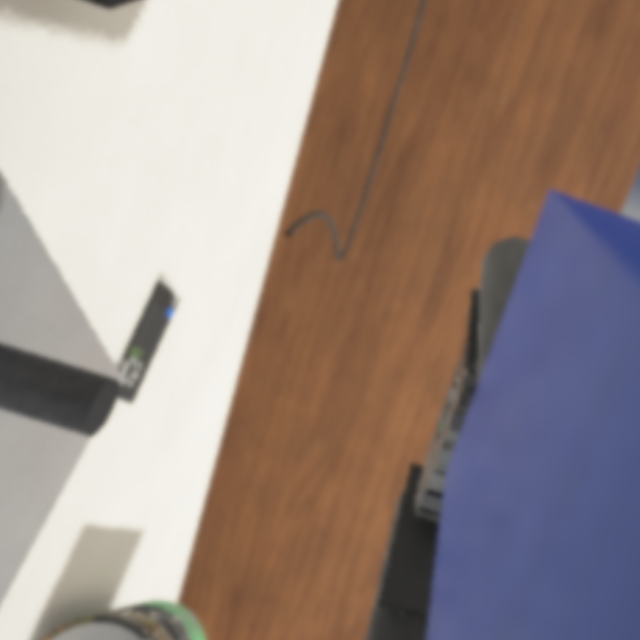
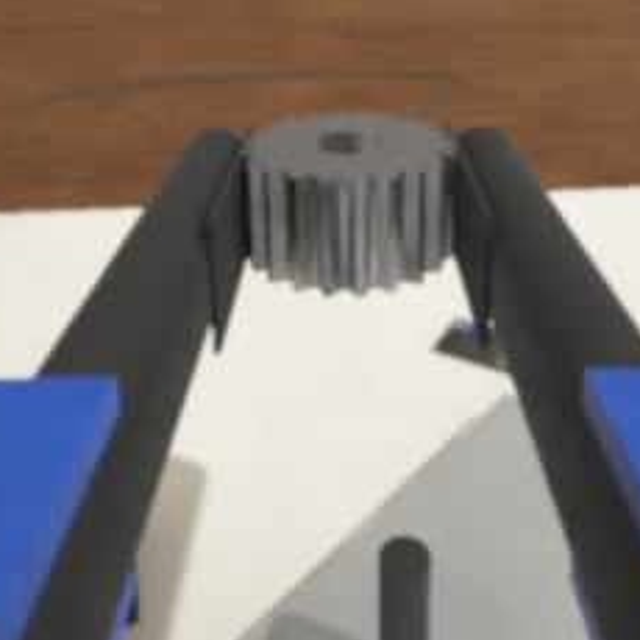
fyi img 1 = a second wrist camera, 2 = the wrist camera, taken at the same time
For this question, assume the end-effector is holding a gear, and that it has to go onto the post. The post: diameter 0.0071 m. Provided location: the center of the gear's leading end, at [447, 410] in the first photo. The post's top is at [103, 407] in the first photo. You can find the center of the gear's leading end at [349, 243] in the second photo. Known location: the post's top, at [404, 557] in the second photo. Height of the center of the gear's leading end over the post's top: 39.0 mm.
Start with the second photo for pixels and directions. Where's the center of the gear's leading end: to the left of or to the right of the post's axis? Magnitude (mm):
7.6 mm left

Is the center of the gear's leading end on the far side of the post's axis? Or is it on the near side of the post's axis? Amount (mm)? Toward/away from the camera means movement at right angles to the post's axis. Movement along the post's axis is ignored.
14.2 mm to the far side
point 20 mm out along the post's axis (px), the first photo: [270, 459]
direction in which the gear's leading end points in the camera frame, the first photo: [-0.94, -0.32, -0.09]
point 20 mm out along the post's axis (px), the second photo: [406, 429]
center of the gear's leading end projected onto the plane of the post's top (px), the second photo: [351, 477]
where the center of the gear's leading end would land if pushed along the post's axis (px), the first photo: [169, 320]

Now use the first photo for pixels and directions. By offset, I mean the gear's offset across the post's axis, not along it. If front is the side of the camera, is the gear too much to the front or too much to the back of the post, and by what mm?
Too much to the back, 10.2 mm.
